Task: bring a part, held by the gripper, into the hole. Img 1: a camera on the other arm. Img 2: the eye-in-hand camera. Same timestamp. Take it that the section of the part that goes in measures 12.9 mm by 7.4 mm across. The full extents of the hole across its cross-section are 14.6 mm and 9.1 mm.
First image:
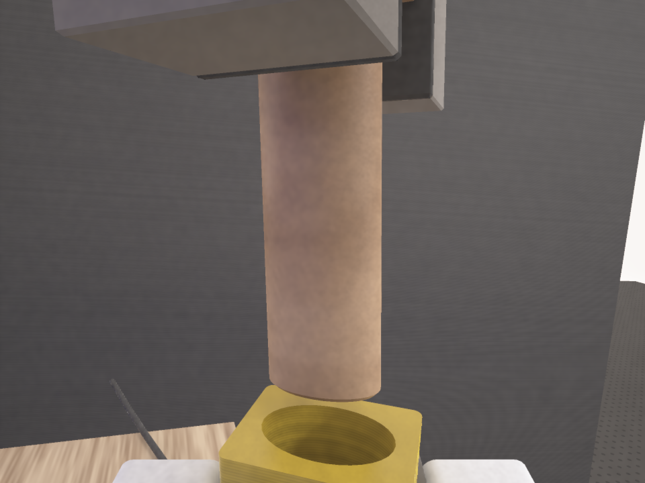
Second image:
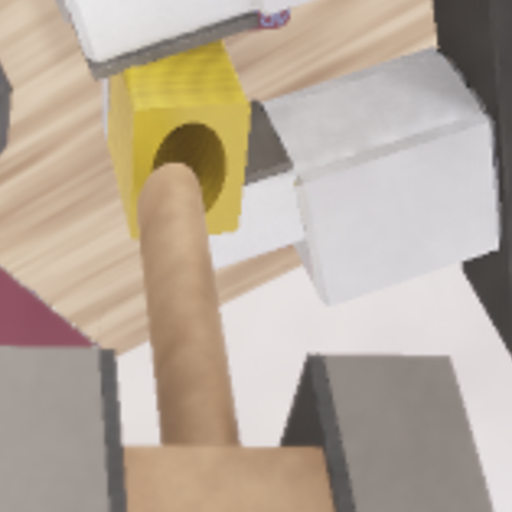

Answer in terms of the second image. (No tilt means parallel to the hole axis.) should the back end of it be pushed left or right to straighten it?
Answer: right
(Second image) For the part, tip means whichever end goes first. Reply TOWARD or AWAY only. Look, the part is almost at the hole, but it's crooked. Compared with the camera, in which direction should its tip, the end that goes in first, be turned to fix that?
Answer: AWAY
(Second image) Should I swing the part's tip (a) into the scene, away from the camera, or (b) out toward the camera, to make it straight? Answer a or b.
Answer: a
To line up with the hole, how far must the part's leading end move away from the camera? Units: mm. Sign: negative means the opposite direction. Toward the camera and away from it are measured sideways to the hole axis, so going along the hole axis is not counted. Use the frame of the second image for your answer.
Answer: 0
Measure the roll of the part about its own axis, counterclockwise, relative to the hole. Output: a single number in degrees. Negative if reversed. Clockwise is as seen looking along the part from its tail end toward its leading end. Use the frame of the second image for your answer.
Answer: -4
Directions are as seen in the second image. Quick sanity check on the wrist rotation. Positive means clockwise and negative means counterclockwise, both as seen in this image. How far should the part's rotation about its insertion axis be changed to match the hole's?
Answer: -4°
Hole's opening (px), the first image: (326, 432)
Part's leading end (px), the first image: (323, 386)
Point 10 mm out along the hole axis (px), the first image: (328, 347)
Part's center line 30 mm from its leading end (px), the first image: (318, 109)
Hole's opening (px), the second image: (188, 173)
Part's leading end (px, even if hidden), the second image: (168, 202)
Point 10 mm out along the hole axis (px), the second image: (205, 227)
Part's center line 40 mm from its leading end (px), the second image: (204, 483)
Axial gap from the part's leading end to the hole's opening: 3 mm
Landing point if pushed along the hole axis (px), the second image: (163, 184)
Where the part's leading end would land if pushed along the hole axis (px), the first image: (323, 413)
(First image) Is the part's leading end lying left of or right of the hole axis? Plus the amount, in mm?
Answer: 0 mm
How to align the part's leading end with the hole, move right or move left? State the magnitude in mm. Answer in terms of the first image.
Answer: 0 mm
